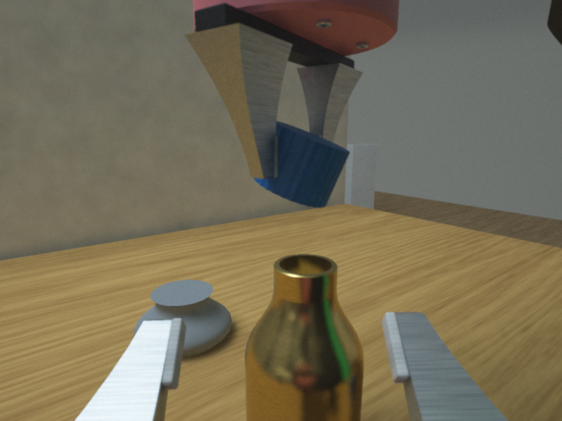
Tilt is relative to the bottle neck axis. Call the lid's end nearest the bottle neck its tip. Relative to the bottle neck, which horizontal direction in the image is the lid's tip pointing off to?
Left
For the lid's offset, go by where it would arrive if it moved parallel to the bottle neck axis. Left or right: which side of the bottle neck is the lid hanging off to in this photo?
left
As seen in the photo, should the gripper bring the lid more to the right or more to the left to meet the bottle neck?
It should bring it more to the right.
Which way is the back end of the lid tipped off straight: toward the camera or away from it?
The back end is tipped toward the camera.
